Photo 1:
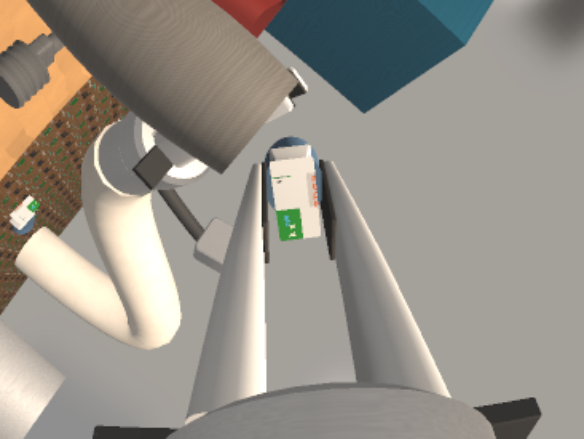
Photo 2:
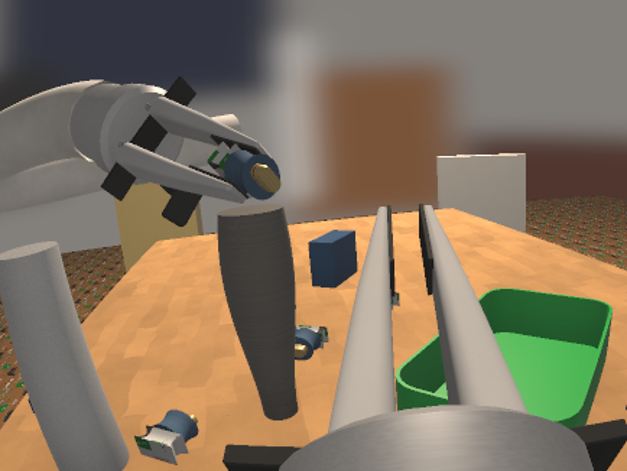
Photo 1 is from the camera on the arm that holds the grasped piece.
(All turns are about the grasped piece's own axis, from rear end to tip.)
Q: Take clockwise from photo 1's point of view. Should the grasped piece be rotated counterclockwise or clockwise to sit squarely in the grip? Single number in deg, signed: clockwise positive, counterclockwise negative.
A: 5
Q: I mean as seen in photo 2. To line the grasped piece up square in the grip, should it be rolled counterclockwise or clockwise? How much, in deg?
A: counterclockwise, 5°
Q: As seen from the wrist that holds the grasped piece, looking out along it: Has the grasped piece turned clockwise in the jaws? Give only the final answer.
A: no
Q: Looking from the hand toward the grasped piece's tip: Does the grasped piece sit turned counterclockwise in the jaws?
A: yes
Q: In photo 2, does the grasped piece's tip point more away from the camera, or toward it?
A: toward
